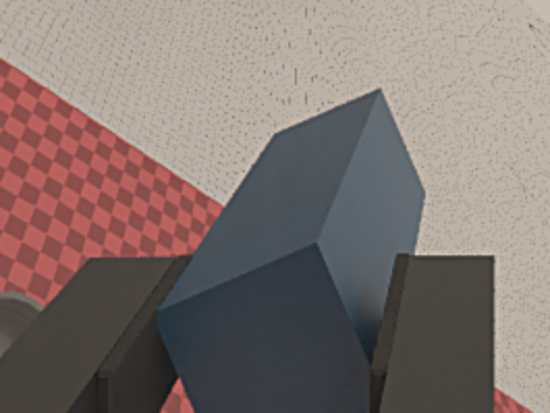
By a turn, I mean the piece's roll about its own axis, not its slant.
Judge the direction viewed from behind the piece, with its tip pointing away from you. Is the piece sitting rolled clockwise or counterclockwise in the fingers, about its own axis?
Counterclockwise

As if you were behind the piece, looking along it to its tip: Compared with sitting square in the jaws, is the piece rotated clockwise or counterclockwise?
Counterclockwise

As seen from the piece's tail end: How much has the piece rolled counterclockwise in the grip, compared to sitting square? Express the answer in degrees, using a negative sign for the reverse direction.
23

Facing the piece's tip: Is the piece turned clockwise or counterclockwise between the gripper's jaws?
Clockwise
